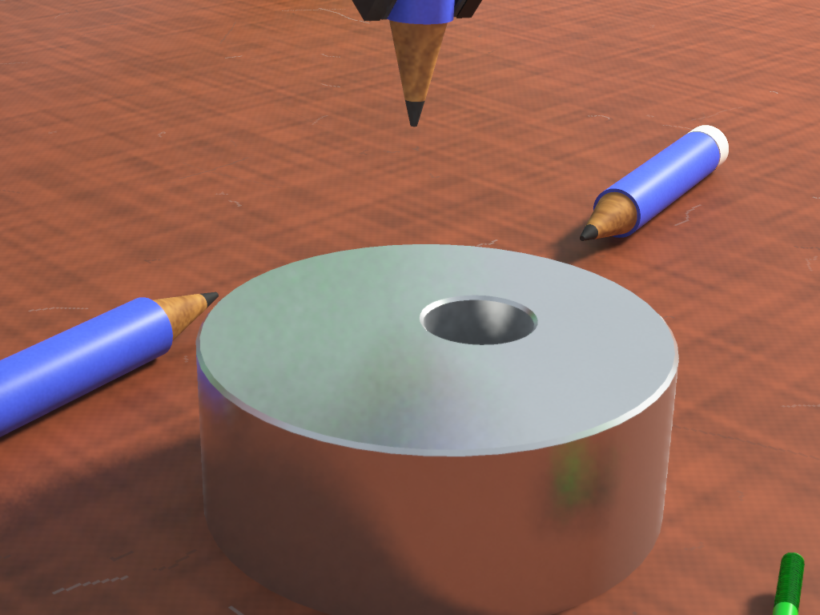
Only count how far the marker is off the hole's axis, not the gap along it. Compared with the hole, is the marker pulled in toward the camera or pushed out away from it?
Pushed out
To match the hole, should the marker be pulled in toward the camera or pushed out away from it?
Pulled in
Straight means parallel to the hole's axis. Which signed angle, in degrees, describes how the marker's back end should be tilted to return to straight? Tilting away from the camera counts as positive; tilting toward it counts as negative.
-3.1°
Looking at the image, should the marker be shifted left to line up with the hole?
No
